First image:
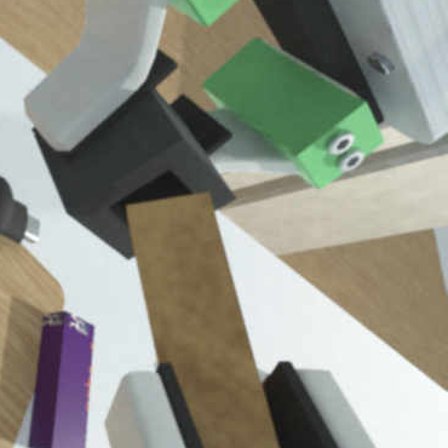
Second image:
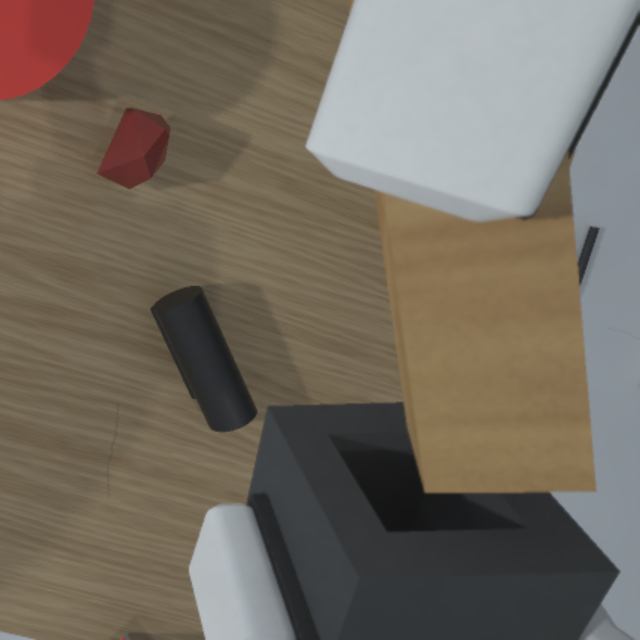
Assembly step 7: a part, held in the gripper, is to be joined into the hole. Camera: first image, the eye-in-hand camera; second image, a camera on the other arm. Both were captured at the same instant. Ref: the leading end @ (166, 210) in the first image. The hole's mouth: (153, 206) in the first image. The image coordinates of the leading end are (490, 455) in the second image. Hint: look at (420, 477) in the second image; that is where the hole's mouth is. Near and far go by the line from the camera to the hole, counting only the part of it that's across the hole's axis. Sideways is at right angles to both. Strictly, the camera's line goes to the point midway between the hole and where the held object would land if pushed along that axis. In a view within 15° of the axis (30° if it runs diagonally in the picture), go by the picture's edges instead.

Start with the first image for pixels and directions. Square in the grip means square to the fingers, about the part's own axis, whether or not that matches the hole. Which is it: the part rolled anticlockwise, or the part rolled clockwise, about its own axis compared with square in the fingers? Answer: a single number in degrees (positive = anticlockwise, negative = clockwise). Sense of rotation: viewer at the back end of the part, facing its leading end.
20
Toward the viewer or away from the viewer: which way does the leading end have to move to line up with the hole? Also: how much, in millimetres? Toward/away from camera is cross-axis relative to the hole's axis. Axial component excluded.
away, 5.0 mm
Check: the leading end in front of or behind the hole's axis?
in front
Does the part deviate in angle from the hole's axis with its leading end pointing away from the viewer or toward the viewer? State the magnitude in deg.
toward, 16°
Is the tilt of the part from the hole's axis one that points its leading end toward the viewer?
yes
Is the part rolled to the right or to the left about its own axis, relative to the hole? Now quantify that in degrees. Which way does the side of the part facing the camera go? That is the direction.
right, 21°
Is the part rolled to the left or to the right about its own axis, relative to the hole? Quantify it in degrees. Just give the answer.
right, 21°
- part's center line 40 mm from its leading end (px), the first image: (220, 439)
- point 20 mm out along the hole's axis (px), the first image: (198, 287)
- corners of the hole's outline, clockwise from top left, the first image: (103, 210), (169, 169), (201, 201), (138, 238)
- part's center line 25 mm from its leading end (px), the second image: (465, 232)
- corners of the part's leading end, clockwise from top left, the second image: (407, 426), (551, 421), (596, 492), (425, 492)
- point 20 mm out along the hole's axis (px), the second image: (474, 334)
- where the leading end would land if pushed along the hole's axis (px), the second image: (474, 493)
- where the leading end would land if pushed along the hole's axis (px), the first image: (153, 189)
